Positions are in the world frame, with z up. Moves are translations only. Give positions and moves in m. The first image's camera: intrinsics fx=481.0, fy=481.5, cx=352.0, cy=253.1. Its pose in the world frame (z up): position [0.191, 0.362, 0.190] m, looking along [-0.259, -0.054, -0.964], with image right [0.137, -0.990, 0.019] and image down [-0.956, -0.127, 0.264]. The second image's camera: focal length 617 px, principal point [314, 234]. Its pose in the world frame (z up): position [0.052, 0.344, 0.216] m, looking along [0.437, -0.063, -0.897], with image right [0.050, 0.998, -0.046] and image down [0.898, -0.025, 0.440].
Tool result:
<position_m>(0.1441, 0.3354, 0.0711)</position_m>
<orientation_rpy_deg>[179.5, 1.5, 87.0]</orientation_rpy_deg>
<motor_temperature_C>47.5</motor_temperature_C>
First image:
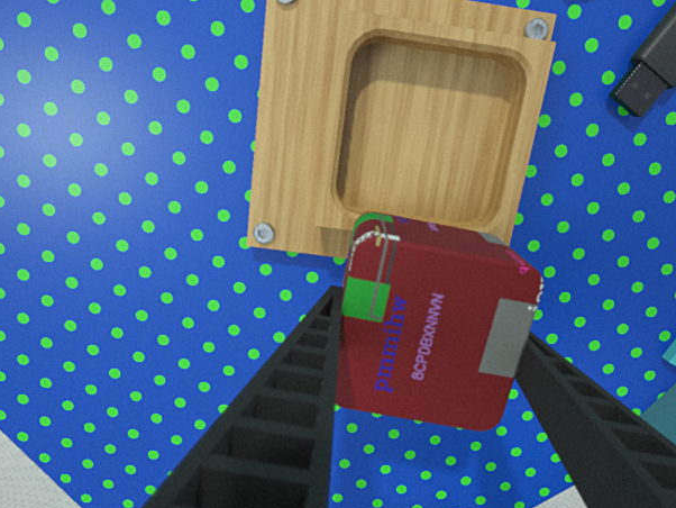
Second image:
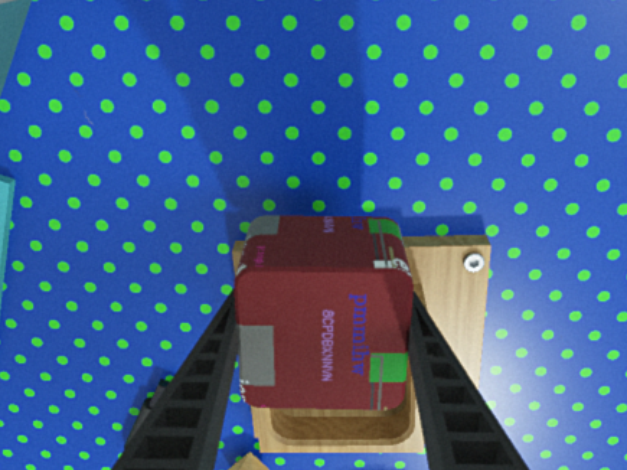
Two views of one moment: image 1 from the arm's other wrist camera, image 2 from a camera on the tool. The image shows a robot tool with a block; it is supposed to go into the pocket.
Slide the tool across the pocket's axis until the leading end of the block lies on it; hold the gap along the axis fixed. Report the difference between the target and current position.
(0.0442, 0.0030, 0.0000)

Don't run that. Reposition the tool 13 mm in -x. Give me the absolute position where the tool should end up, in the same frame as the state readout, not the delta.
(0.1311, 0.3354, 0.0711)
